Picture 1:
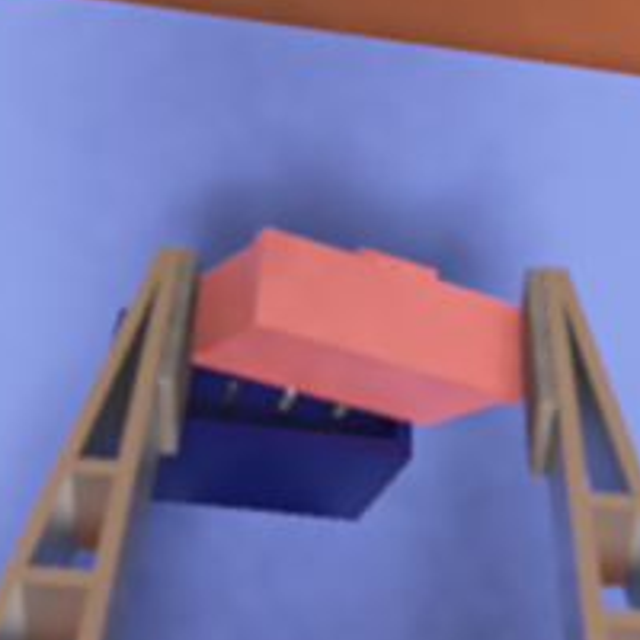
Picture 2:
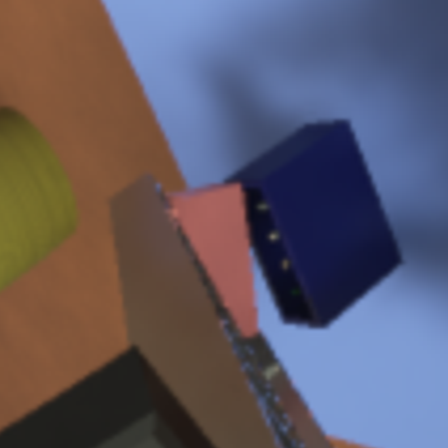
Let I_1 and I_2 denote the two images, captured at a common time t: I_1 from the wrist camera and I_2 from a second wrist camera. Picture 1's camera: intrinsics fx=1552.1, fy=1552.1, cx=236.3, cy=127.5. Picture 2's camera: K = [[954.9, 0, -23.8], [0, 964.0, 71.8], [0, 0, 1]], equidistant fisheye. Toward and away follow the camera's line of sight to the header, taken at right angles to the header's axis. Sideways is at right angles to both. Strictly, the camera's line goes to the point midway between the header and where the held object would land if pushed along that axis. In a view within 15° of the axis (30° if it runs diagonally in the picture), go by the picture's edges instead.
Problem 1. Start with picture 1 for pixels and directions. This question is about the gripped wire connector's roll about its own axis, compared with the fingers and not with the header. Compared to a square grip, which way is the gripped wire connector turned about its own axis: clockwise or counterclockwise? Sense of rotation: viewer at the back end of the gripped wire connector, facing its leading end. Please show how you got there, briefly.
Across its leading end, its midline runs from [309, 394] to [317, 312]
Square in the fingers, that would run from [311, 394] to [316, 312]
So it's rolled about 3° clockwise
So: Clockwise
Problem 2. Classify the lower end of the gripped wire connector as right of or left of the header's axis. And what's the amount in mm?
Right, 2.7 mm
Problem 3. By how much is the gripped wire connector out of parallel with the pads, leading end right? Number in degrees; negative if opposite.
-30
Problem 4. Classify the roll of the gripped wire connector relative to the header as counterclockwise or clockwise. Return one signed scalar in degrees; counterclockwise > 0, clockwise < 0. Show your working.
Across its leading end, its midline runs from [309, 394] to [317, 312]
Matched to the header, that would run from [311, 394] to [316, 312]
So it's rolled about 2° clockwise
So: -2
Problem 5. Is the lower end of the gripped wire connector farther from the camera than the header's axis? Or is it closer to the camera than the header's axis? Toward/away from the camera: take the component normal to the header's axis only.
Farther
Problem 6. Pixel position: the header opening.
[265, 383]
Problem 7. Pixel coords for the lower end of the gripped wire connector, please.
[313, 353]
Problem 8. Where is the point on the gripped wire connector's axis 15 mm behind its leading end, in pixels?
[395, 316]
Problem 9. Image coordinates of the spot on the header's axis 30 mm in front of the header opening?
[333, 260]
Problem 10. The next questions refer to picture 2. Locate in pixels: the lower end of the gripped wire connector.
[236, 257]
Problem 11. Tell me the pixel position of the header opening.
[273, 255]
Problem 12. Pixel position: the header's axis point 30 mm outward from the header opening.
[148, 343]
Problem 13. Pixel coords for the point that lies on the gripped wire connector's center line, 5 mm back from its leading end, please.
[215, 264]
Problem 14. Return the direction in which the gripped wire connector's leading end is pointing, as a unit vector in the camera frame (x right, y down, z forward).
[0.89, -0.12, 0.44]
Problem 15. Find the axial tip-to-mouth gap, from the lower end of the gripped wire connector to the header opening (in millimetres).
6.9 mm
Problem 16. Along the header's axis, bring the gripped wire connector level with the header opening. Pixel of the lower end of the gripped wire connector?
[263, 238]
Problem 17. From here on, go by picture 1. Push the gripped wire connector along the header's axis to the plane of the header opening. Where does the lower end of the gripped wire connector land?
[299, 377]
